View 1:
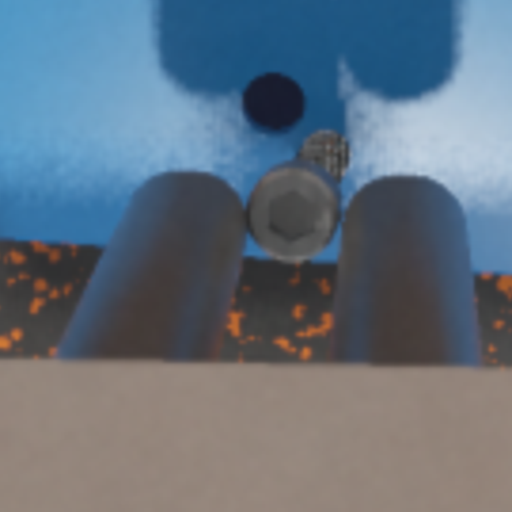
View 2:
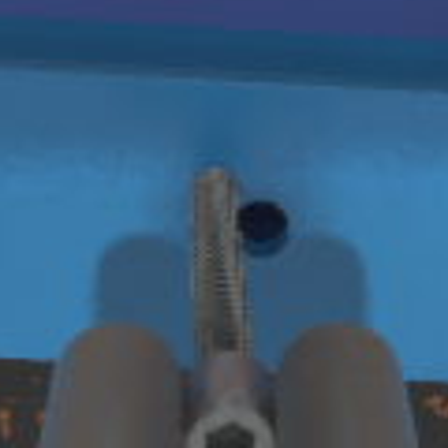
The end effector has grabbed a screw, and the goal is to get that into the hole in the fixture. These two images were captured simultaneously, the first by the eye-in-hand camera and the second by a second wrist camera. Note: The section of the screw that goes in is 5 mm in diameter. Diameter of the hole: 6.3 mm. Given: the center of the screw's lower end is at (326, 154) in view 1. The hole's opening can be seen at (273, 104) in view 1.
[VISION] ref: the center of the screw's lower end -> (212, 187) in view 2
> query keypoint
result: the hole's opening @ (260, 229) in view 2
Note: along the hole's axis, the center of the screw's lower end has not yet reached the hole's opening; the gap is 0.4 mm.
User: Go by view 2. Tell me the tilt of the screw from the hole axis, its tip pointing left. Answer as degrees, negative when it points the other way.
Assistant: 3.9

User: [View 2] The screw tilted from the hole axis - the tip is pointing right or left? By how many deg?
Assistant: left, 3.9°

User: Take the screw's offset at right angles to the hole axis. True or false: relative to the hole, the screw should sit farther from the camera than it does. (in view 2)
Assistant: True

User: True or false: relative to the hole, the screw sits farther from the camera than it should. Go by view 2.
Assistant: False

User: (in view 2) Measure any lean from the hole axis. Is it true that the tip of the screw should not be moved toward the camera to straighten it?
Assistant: Yes
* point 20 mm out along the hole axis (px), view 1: (257, 163)
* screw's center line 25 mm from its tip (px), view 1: (294, 210)
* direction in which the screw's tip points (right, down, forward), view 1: [0.07, -0.08, 0.99]
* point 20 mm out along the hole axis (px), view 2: (268, 392)
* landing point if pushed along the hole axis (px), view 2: (212, 185)
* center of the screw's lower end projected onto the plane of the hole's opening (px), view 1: (326, 153)

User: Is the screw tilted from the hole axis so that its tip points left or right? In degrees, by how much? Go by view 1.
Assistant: right, 4.8°
